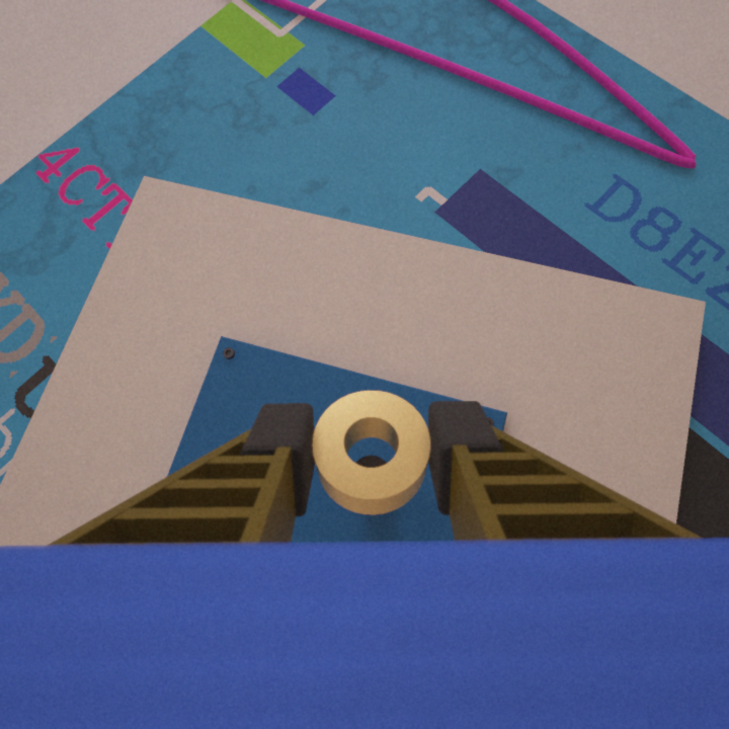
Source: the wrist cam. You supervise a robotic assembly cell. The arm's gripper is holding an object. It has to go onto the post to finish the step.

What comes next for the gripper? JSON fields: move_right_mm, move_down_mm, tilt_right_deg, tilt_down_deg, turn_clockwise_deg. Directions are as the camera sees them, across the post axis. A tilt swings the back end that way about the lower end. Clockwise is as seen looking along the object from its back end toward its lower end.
{"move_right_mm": -1.4, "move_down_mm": 1.4, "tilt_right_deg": -3, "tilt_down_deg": 16, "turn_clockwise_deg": 0}
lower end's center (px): (371,460)
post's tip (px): (371,475)
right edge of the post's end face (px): (391,475)
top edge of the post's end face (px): (370,455)
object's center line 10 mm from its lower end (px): (371,442)
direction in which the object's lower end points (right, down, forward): [0.02, 0.54, 0.84]
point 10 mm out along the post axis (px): (368,472)
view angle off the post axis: 6°
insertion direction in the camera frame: [0.07, 0.28, 0.96]
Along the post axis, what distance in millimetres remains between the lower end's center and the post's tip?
Hard to tell when looking along the axis: probably 14 to 29 mm. A side view would help.
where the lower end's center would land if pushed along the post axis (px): (376,469)
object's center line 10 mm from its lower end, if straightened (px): (368,455)
